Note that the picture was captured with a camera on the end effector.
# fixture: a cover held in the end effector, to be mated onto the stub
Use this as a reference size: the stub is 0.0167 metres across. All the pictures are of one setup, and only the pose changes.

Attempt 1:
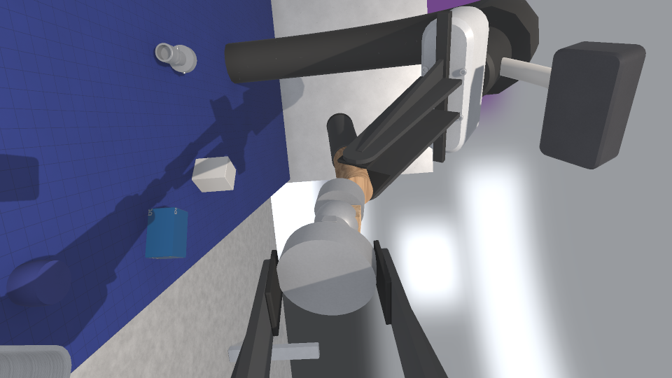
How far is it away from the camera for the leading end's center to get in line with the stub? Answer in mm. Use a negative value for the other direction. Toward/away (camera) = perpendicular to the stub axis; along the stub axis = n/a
-0.6
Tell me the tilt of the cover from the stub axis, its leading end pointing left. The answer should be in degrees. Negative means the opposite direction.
-11
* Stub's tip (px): (355, 192)
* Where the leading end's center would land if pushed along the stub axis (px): (341, 196)

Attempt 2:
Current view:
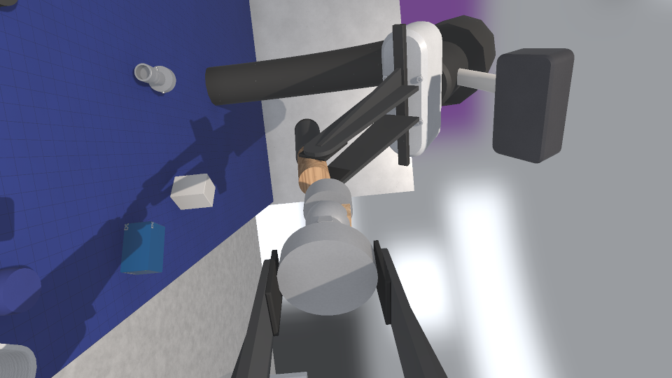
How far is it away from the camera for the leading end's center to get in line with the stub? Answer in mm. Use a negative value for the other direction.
-2.7
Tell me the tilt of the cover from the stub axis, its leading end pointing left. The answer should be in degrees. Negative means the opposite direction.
-6
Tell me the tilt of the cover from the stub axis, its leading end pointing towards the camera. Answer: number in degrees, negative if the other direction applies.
4
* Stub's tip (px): (314, 182)
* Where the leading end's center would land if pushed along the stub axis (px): (325, 185)

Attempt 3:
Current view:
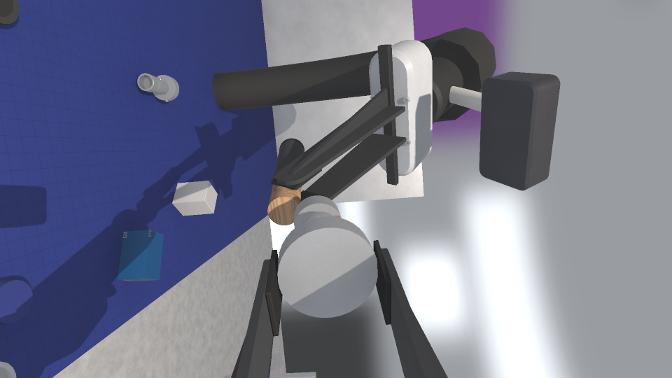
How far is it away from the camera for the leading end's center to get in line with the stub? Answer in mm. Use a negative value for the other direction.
2.8
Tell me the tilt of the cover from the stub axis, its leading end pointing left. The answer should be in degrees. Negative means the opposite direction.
3
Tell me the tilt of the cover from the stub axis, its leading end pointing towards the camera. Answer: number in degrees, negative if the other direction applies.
-8
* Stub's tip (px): (283, 211)
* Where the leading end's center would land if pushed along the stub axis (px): (316, 208)

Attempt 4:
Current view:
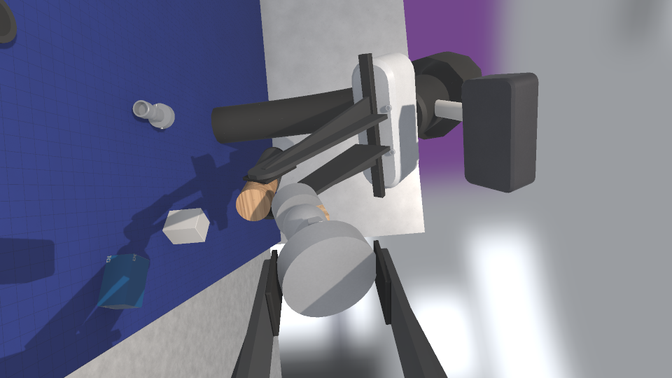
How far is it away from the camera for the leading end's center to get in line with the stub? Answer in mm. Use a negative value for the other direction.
8.8
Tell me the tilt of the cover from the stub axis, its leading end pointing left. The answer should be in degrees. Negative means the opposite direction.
18
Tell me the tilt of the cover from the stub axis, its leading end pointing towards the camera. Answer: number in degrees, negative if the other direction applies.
4
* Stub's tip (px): (253, 205)
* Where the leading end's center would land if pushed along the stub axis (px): (295, 200)

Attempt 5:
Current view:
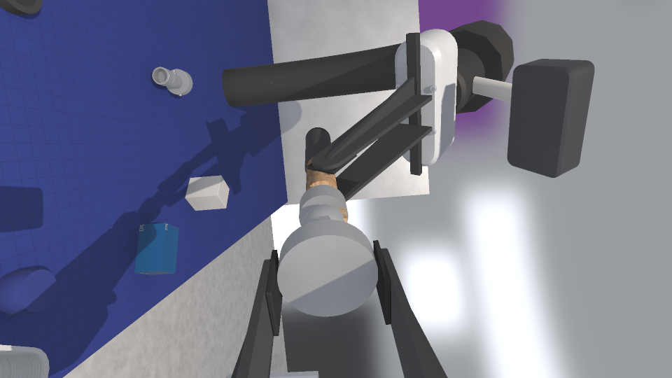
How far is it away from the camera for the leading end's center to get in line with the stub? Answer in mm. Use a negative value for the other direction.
0.0
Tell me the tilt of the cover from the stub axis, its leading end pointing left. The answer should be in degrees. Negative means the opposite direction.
0
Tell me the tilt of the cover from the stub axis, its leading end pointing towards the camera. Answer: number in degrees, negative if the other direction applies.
0
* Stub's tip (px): (322, 195)
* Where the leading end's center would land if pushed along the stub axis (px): (322, 195)
